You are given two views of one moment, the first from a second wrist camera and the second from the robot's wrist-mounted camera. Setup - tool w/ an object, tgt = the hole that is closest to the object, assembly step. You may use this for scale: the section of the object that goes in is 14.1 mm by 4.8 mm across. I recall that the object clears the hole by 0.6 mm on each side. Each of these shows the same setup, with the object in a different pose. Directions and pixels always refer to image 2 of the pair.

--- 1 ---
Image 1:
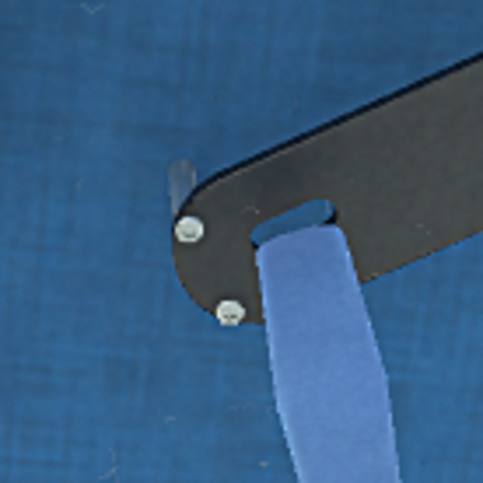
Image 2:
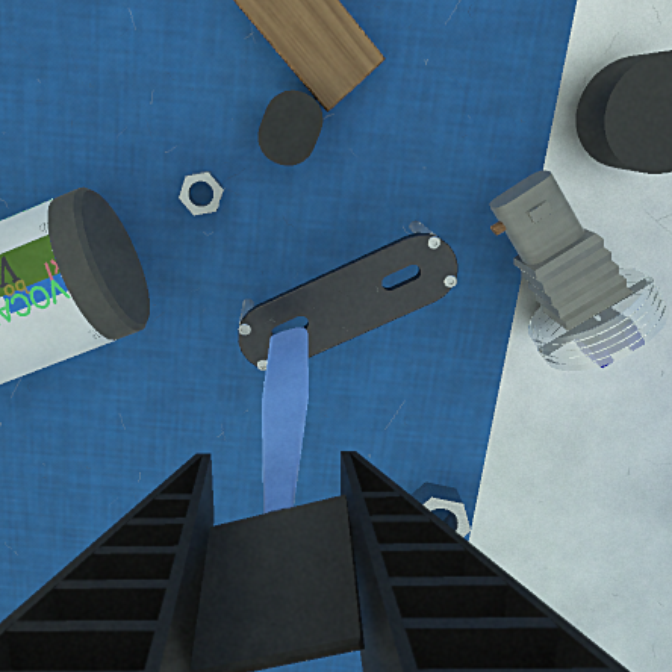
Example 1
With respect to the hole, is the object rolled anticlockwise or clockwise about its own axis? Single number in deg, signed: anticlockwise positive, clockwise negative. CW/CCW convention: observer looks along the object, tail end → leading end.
-8
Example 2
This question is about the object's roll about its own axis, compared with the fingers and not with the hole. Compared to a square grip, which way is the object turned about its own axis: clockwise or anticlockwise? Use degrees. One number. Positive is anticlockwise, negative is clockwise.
16
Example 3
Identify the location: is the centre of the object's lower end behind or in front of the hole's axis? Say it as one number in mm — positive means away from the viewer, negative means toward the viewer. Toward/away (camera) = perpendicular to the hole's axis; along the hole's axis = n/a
-1.8

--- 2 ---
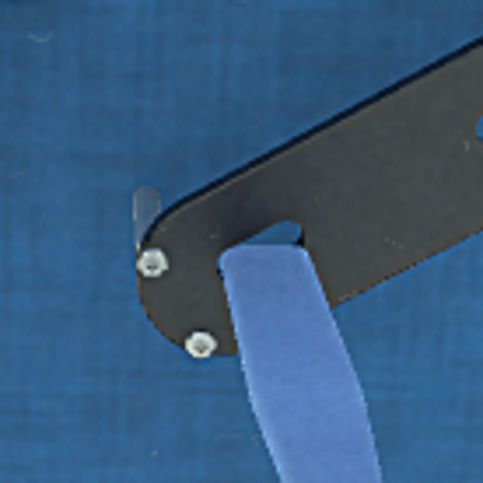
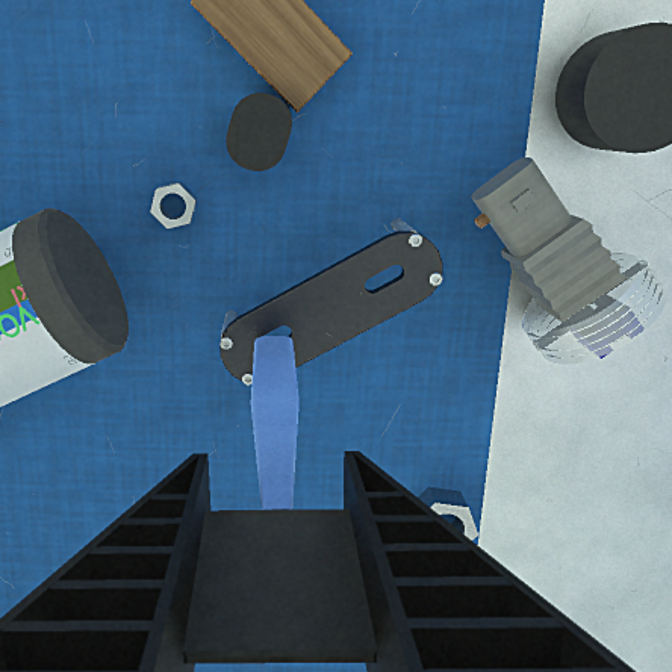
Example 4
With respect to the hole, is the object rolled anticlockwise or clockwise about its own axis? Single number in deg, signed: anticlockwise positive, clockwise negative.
-29
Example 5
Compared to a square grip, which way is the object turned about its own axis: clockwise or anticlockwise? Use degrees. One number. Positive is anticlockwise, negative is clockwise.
0
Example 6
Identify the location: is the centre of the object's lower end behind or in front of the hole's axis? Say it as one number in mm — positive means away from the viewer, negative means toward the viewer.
-0.1

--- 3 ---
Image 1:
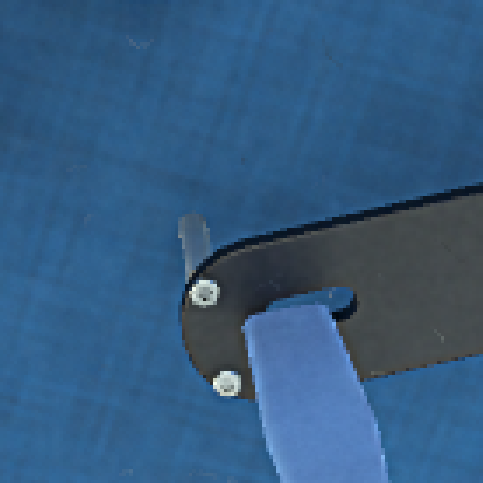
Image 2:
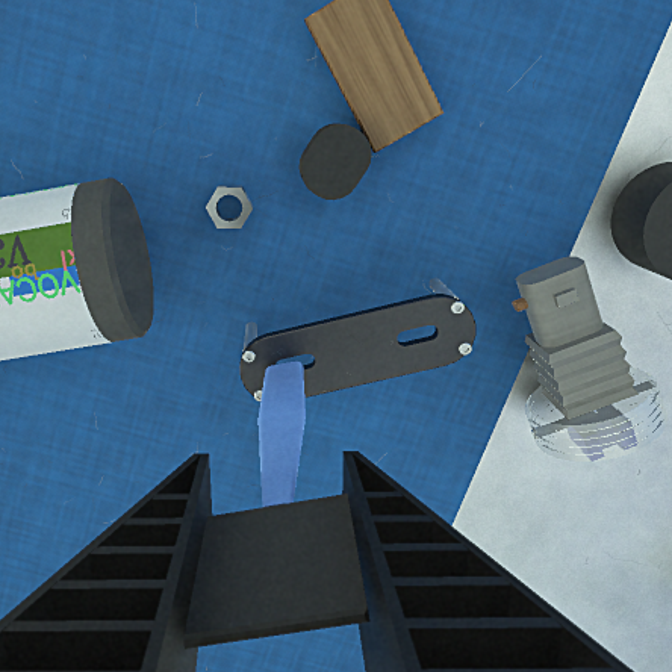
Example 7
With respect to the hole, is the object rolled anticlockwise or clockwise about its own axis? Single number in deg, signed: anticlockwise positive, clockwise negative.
-3
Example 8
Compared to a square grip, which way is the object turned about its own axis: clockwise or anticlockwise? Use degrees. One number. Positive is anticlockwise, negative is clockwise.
10
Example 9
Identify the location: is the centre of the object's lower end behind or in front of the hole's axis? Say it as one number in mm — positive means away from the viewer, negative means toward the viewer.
0.7

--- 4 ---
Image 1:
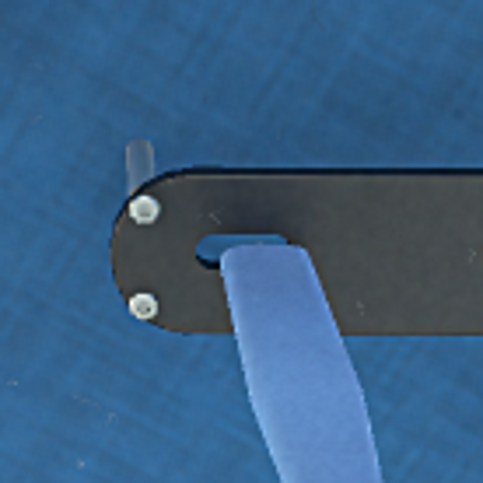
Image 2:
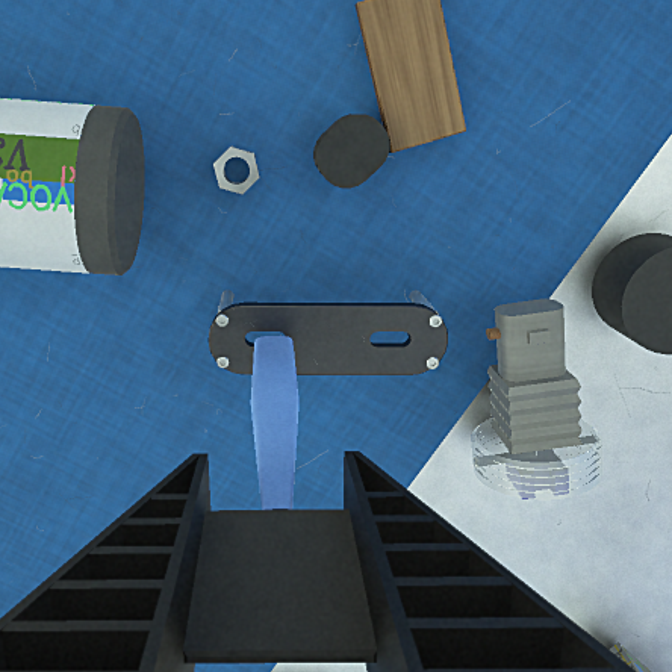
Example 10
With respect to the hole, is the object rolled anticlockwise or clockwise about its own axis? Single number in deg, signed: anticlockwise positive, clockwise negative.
1
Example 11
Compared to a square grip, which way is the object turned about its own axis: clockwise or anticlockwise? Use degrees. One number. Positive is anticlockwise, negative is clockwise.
0
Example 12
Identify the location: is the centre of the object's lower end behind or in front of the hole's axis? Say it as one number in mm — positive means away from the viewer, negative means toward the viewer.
0.1
